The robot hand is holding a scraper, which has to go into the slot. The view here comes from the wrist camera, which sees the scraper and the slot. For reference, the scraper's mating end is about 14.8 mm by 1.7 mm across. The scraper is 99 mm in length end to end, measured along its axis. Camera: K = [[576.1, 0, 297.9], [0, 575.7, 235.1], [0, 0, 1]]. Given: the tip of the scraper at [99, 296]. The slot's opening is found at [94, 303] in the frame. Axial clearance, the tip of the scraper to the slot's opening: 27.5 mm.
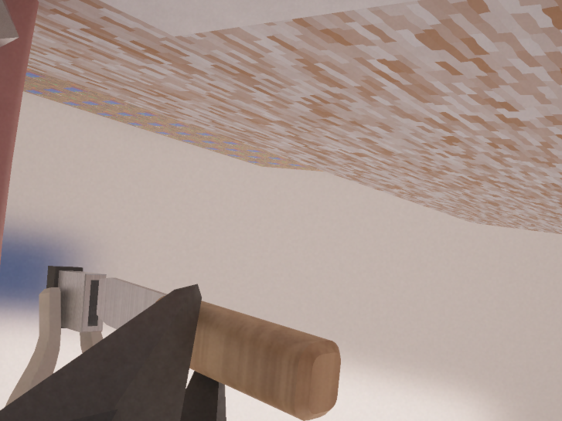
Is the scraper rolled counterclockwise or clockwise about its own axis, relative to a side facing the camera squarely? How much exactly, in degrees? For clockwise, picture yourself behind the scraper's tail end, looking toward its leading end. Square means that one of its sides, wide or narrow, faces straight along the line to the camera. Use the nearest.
22° counterclockwise
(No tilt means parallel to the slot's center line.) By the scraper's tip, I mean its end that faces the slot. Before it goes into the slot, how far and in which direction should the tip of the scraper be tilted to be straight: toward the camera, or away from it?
3° away from the camera
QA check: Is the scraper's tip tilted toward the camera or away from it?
The tip is tilted 3° toward the camera.
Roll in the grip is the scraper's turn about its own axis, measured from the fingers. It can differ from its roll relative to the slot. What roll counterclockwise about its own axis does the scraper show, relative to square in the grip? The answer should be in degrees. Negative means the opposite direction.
-22
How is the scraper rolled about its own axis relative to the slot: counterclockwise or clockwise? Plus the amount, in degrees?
2° counterclockwise
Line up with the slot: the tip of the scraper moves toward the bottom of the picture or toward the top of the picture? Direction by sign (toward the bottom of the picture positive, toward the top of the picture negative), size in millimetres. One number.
2
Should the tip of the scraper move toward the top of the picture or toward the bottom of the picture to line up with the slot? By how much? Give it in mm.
2 mm down
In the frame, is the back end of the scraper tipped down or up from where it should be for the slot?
down
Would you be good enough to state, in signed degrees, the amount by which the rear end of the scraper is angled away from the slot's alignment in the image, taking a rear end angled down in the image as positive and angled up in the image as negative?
+5°
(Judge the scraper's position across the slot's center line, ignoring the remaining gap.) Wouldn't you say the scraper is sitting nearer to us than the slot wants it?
Yes
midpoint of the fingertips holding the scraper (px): [200, 328]
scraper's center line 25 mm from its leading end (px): [138, 311]
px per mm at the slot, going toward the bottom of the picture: 2.8
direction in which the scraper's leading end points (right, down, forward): [-0.70, -0.10, 0.71]
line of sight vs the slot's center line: 24°
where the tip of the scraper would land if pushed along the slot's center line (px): [65, 290]
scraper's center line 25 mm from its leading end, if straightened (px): [136, 303]
